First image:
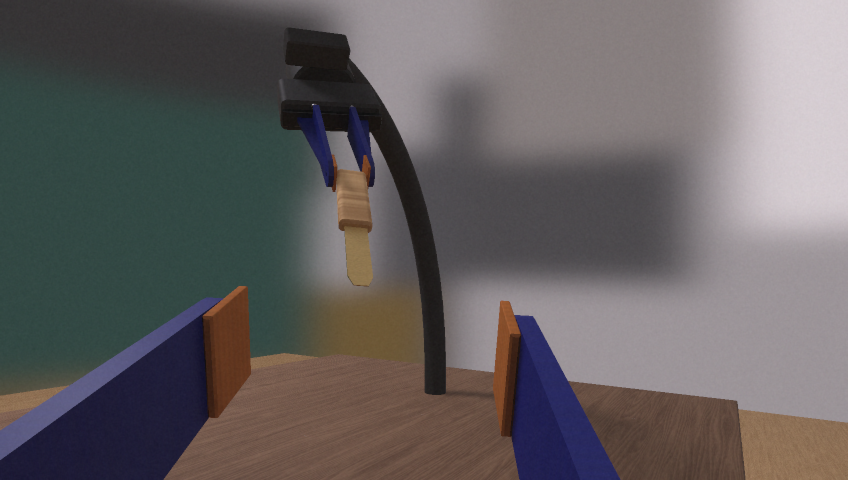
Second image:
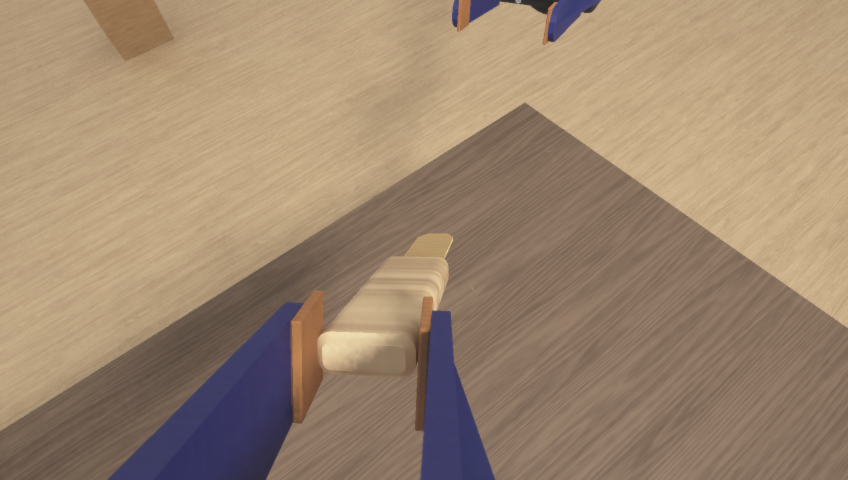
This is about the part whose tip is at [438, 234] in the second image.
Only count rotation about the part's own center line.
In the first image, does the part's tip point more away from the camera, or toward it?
toward
